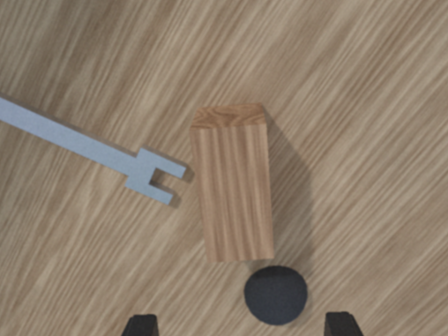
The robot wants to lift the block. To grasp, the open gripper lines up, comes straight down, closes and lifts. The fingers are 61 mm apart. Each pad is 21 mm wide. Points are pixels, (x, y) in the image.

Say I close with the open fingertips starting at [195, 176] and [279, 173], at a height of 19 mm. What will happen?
It's held firmly, and lifts cleanly.
